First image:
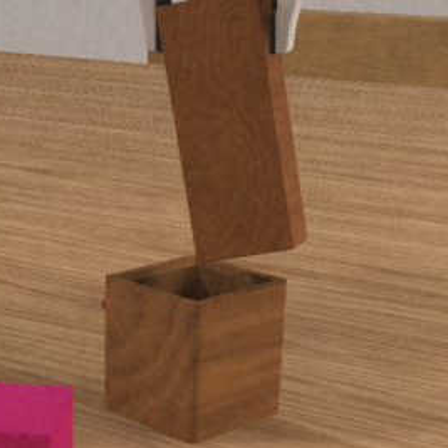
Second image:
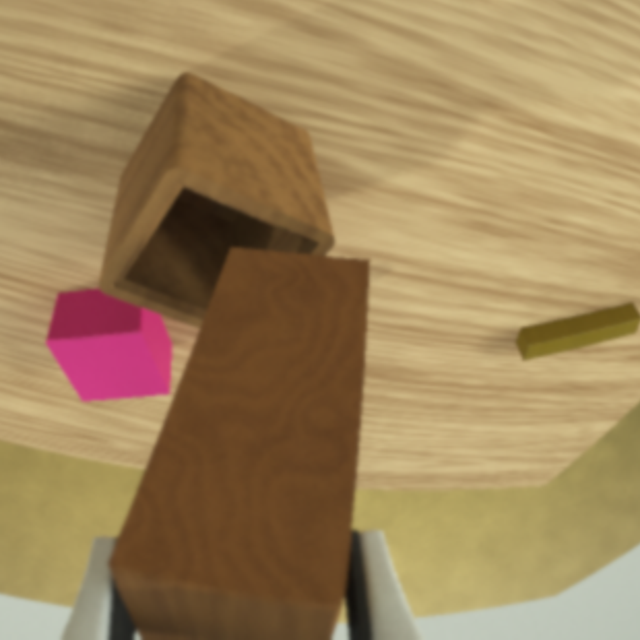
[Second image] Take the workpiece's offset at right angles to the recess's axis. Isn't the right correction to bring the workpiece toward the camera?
Yes
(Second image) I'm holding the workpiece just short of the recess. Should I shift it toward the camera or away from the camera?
I should shift it toward the camera.
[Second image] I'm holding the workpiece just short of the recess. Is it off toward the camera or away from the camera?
It's off away from the camera.
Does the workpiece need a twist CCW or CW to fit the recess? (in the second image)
It needs a 32° twist CW.
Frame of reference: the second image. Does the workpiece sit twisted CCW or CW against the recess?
It sits twisted 32° CCW.
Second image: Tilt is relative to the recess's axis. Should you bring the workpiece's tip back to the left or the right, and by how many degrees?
The left, 13°
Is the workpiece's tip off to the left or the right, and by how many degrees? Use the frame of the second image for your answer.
The right, 13°
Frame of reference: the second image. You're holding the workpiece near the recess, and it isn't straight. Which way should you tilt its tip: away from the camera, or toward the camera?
toward
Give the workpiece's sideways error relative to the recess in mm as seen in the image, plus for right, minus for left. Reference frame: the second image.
+19.8 mm
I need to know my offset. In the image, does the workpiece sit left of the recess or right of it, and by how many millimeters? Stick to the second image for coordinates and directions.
Right of it, 19.8 mm
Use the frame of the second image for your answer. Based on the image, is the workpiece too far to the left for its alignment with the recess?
No
